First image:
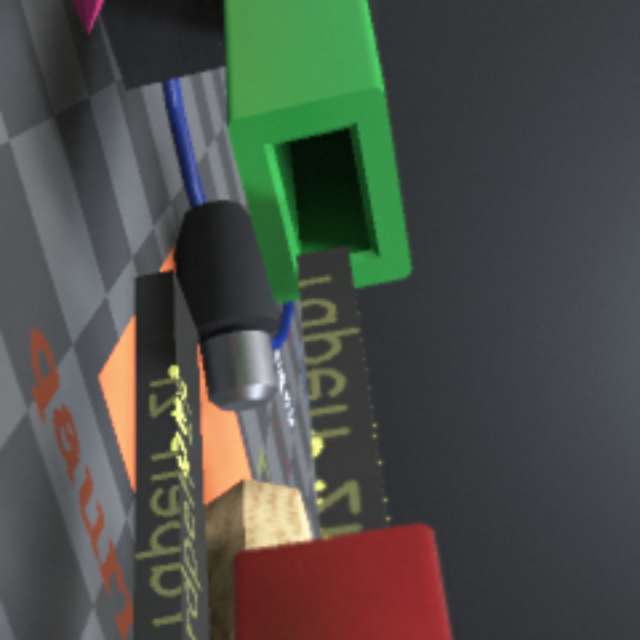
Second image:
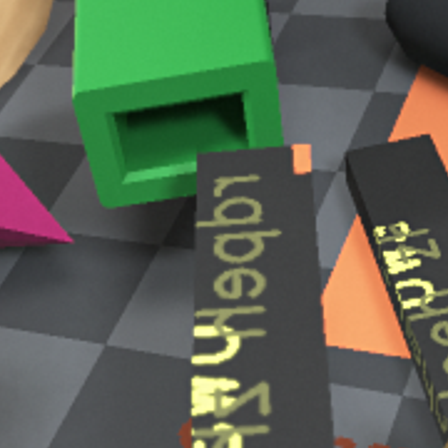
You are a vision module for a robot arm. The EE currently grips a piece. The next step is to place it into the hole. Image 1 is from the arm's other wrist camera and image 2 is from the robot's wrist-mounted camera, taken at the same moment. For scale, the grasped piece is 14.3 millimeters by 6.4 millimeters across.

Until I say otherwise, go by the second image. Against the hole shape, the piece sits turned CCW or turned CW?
CW

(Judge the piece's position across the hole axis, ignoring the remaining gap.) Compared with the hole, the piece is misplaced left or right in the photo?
Right

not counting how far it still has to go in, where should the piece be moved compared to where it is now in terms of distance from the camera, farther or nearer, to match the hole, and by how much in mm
nearer, 1 mm

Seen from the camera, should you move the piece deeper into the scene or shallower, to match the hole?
Shallower

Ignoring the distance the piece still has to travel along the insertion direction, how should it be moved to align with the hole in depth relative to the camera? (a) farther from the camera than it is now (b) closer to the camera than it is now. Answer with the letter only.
b

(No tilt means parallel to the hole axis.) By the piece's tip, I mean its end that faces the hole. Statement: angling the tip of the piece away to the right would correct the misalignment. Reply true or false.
false
